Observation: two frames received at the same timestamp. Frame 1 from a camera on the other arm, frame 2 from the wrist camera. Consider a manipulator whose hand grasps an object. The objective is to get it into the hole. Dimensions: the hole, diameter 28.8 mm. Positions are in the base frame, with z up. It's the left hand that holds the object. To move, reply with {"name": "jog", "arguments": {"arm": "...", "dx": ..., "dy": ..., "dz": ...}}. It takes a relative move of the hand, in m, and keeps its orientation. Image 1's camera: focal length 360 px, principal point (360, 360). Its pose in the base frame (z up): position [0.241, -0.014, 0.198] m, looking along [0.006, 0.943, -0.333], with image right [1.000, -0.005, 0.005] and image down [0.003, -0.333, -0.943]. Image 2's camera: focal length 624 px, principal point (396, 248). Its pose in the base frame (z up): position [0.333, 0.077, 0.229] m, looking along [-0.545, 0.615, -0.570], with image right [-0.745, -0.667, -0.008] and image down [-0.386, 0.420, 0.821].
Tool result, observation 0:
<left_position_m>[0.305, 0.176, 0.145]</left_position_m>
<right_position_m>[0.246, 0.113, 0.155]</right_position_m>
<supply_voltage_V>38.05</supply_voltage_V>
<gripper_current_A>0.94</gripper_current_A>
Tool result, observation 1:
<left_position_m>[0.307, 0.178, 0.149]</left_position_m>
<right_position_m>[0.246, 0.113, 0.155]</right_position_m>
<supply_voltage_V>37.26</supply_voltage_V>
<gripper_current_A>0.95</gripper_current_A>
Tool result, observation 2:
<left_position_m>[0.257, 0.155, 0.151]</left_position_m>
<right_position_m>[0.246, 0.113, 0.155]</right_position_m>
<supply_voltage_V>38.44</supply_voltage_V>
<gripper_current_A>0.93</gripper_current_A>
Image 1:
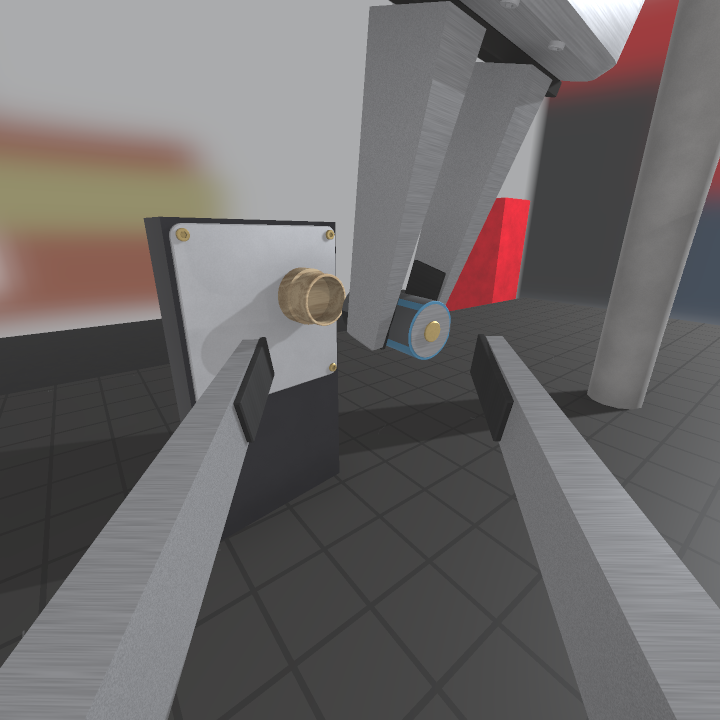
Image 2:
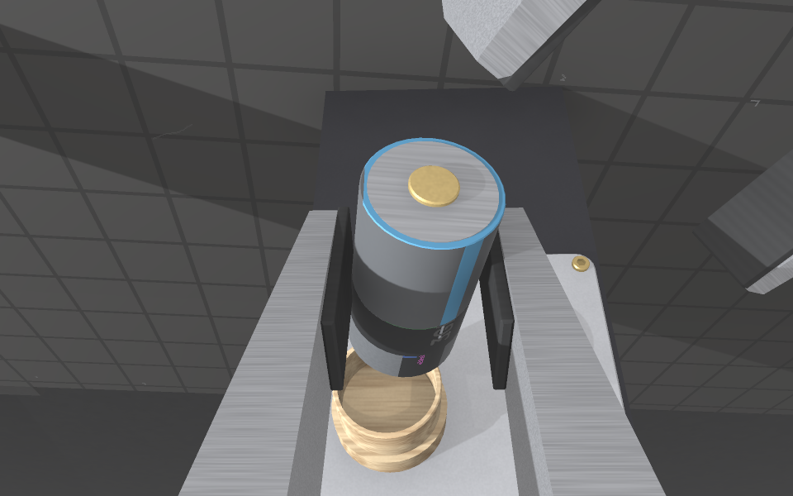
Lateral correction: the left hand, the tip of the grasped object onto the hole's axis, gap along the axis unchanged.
{"name": "jog", "arguments": {"arm": "left", "dx": 0.004, "dy": 0.004, "dz": -0.001}}
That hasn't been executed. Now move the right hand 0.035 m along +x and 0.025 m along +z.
{"name": "jog", "arguments": {"arm": "right", "dx": 0.035, "dy": 0.000, "dz": 0.025}}
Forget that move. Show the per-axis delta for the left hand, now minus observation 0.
[-0.048, -0.021, 0.006]
